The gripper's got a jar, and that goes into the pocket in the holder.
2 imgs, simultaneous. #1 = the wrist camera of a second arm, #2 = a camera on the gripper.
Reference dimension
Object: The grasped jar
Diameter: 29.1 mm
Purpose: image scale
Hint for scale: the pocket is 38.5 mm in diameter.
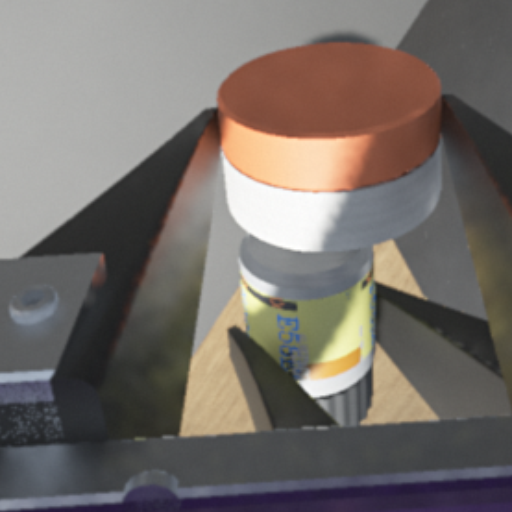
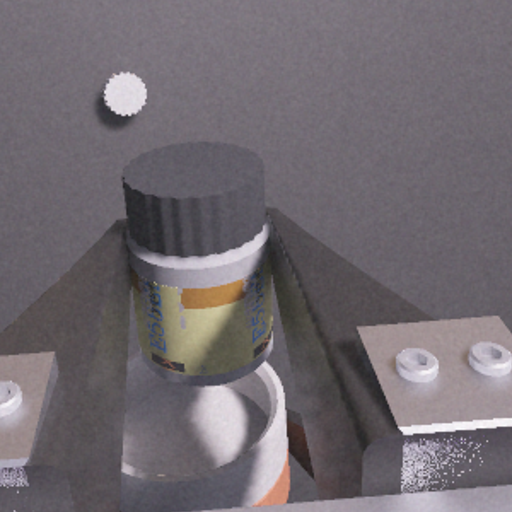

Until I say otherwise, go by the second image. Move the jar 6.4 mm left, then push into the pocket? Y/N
Yes. It's already straight, so go ahead.
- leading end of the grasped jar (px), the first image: (306, 237)
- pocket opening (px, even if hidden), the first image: (334, 185)
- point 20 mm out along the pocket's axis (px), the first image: (338, 263)
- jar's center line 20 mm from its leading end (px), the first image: (310, 313)
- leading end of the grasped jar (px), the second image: (206, 347)
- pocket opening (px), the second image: (184, 401)
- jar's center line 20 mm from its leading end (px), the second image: (200, 269)
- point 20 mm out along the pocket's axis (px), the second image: (174, 326)
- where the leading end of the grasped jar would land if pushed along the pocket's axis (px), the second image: (211, 390)
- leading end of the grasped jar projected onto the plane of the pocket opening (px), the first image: (302, 190)
